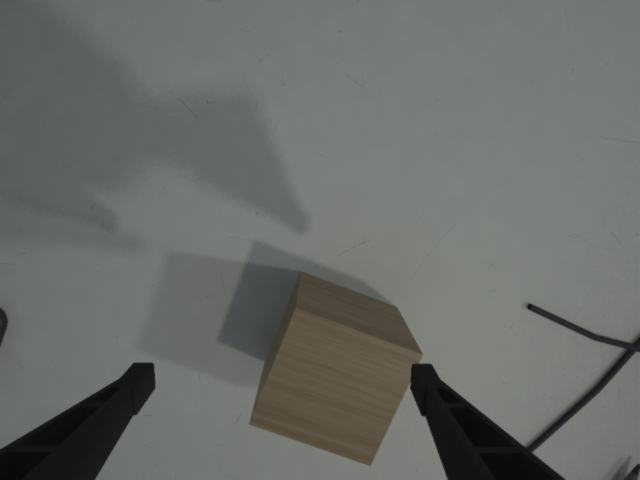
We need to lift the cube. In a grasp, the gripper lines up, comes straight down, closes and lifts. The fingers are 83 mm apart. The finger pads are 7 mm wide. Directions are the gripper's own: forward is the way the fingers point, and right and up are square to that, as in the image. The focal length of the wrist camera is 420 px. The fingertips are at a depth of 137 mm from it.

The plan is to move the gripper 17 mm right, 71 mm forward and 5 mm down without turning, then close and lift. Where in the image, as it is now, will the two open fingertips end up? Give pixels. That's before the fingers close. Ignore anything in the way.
(243, 312) and (411, 313)

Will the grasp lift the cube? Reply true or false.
false
